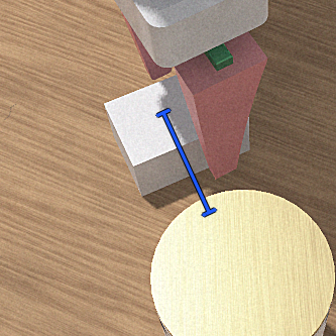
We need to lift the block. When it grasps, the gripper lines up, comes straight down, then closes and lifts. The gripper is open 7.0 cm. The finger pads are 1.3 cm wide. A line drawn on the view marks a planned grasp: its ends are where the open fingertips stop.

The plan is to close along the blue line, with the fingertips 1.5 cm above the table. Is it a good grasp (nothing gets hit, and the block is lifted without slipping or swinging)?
No
